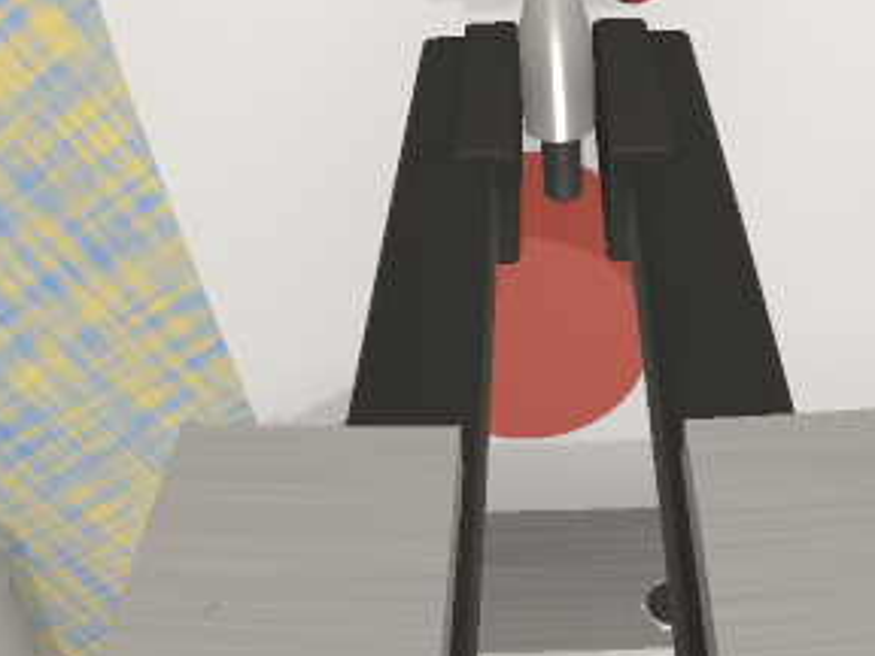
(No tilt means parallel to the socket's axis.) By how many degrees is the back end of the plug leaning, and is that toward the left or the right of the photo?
2°, toward the left.

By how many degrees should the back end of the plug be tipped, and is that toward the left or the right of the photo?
2°, toward the right.

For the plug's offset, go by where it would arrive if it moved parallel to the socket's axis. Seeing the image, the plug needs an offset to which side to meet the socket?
The right

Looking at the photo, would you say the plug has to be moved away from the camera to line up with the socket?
No

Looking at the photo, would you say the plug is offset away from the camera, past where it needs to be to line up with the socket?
Yes
